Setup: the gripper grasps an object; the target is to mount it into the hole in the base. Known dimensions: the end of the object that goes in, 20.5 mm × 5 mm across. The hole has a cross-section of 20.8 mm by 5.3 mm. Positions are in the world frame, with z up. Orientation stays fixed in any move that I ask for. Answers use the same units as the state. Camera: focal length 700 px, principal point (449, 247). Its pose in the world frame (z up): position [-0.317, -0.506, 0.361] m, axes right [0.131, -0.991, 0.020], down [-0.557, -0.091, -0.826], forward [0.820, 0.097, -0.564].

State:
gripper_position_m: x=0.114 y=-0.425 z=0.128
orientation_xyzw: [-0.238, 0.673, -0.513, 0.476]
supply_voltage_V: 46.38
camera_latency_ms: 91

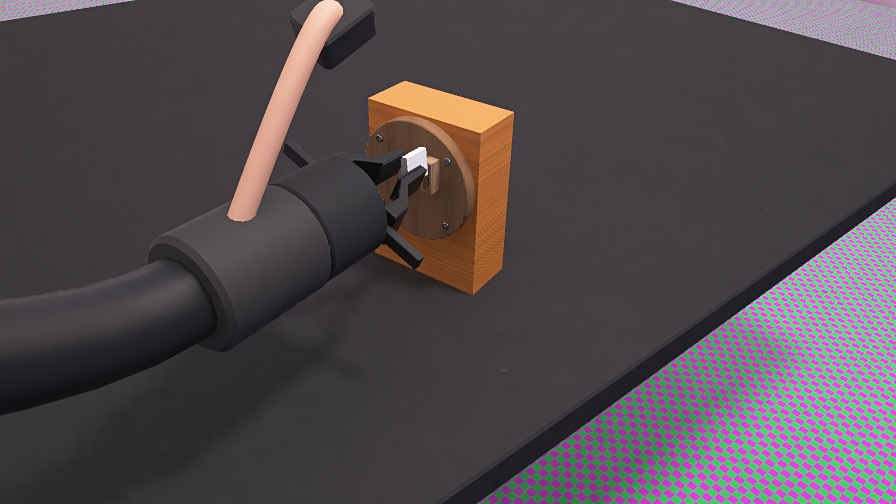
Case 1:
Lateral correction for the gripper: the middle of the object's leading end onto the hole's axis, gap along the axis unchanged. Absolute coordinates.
x=0.116 y=-0.422 z=0.110
